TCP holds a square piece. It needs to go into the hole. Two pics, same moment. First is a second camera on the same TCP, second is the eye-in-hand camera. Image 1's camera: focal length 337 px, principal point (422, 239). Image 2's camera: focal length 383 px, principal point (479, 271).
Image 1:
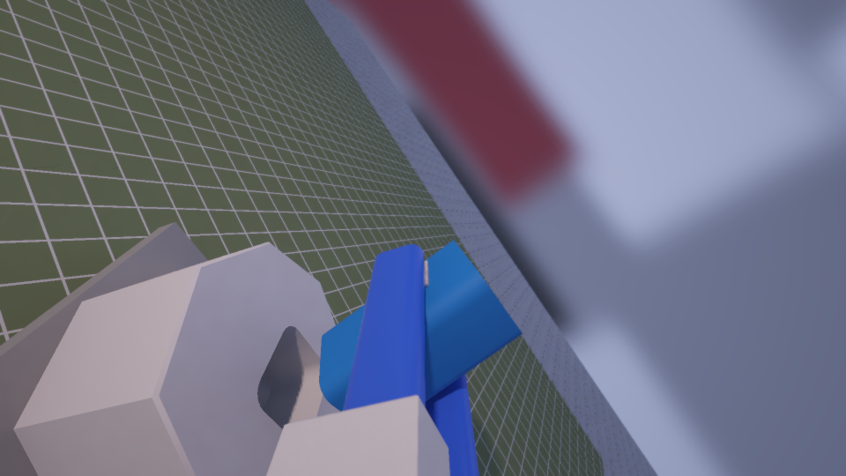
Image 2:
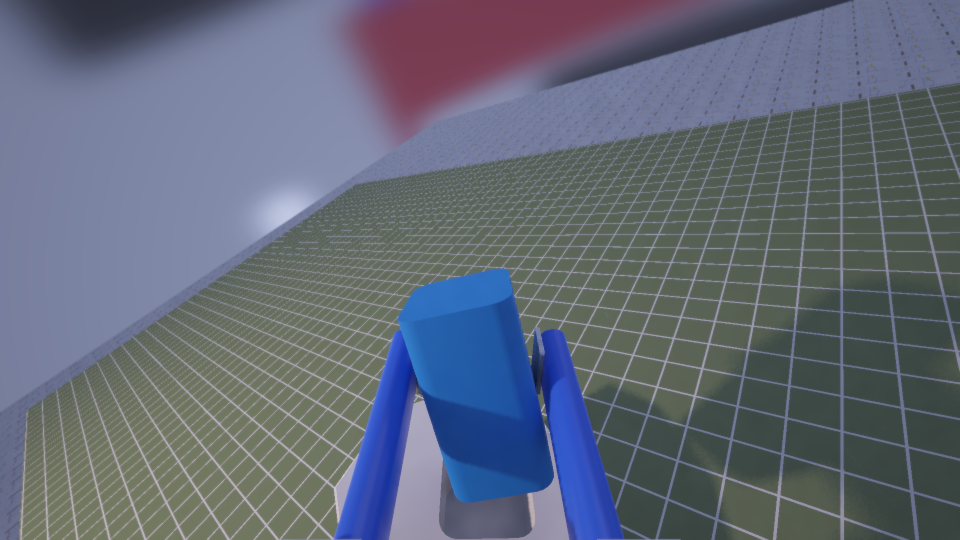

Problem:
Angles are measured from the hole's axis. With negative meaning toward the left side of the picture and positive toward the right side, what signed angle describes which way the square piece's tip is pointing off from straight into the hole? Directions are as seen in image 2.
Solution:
+15°
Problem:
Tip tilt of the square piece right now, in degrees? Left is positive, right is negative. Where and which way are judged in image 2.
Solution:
-15°
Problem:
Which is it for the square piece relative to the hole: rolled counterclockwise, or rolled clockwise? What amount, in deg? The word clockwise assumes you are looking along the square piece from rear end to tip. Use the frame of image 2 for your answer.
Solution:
1 degree clockwise
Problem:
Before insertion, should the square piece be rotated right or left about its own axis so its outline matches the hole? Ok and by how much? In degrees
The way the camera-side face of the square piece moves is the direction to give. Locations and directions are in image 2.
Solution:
1 degree right
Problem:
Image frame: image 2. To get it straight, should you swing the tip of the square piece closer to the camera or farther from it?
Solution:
farther
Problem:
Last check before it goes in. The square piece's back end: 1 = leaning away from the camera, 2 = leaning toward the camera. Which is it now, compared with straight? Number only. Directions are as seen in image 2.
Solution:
1
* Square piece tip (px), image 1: (350, 381)
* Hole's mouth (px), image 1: (297, 382)
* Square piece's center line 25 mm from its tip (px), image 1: (394, 350)
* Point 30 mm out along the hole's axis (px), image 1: (356, 369)
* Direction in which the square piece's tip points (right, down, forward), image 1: [-0.81, 0.59, 0.06]
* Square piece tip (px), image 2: (502, 457)
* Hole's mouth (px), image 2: (486, 487)
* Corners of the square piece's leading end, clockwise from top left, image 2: (460, 433), (543, 418), (557, 488), (452, 505)
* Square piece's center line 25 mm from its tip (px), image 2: (489, 407)
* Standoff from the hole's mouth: 23.8 mm
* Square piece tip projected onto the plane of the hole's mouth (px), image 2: (500, 487)
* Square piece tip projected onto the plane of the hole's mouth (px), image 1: (304, 391)
